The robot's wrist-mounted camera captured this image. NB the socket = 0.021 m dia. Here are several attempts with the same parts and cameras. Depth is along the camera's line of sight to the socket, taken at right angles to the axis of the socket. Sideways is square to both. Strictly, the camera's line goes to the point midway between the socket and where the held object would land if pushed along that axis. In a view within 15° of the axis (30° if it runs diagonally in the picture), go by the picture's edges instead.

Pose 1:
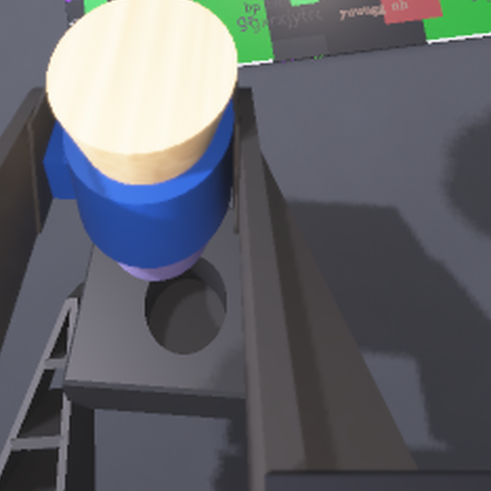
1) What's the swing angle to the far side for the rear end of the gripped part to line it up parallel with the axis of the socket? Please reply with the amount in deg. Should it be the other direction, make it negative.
0.0
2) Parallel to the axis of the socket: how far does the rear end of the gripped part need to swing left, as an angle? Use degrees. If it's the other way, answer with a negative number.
0.0
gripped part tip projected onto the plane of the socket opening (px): (172, 335)
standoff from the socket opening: 54.2 mm

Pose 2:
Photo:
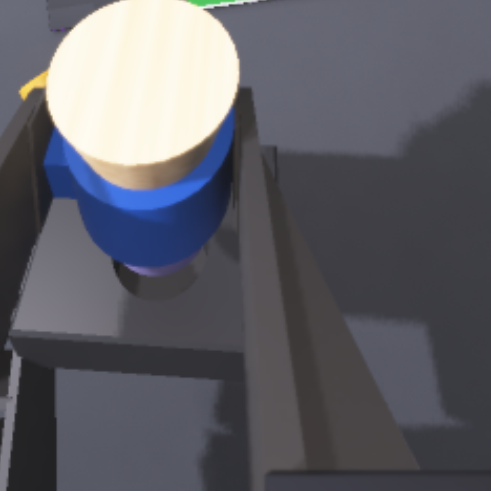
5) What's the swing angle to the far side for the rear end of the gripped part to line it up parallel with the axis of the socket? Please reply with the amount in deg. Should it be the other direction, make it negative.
2.3
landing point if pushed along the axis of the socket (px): (164, 260)
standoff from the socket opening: 17.8 mm

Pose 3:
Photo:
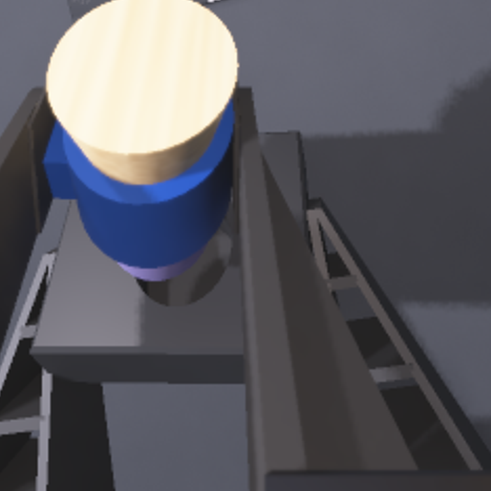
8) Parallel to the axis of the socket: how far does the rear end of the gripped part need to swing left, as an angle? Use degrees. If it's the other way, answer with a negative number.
8.7
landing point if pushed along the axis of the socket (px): (173, 250)
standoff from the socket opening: 11.9 mm

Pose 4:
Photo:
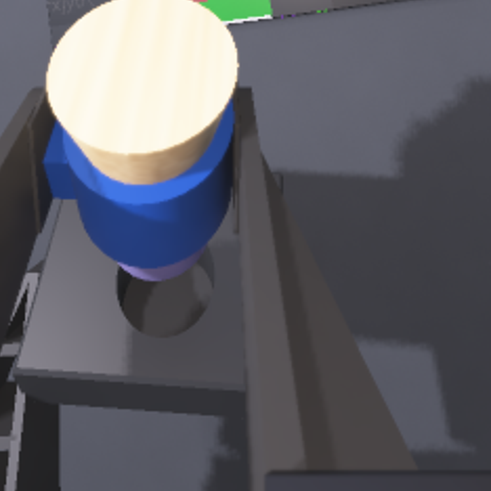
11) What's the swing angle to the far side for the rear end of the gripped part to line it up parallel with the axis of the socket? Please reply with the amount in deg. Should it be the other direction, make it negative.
0.0
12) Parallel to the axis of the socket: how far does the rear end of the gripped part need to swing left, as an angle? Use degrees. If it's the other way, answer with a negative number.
0.0
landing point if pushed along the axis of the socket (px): (165, 275)
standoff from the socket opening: 22.4 mm

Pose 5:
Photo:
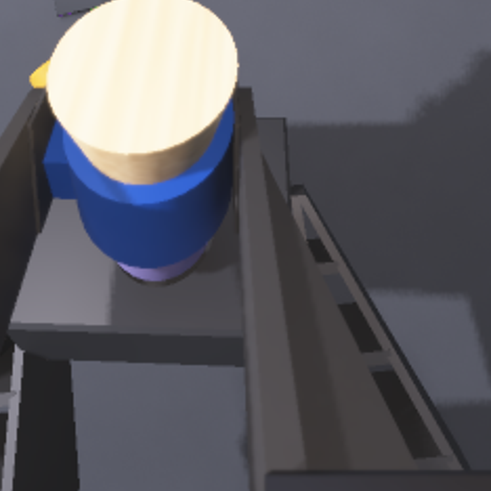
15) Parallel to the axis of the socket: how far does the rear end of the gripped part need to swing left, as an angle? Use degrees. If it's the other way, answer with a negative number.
5.4
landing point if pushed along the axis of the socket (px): (165, 237)
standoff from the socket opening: 6.5 mm

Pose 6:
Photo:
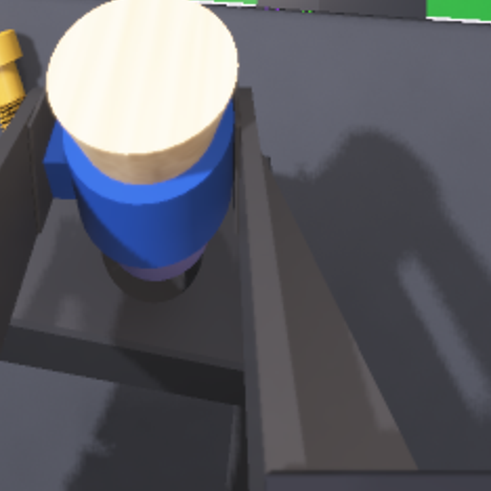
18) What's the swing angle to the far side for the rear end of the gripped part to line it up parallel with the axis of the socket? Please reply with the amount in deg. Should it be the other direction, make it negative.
8.1
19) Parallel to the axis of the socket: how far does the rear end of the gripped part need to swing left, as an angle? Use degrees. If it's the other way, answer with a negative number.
-15.4
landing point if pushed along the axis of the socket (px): (151, 239)
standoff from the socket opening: 7.0 mm

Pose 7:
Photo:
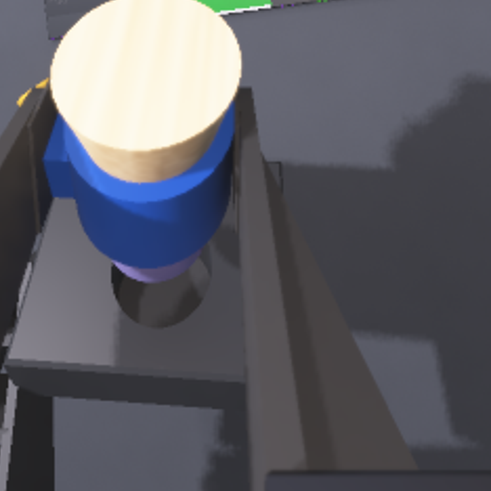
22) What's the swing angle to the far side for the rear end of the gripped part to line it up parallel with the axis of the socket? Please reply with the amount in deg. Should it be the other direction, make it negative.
-0.5
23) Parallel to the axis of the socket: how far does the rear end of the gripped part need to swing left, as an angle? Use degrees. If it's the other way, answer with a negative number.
1.5
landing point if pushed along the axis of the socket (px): (161, 265)
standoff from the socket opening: 17.2 mm

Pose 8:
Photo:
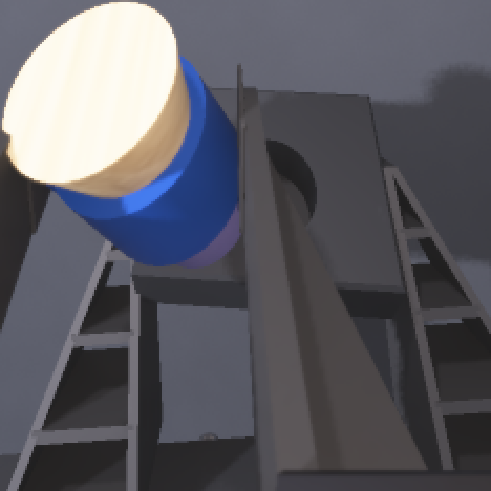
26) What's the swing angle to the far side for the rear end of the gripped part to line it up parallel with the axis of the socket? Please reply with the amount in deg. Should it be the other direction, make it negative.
2.5
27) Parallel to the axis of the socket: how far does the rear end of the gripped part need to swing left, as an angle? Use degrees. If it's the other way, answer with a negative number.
-19.9
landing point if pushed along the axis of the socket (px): (202, 231)
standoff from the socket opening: 10.7 mm
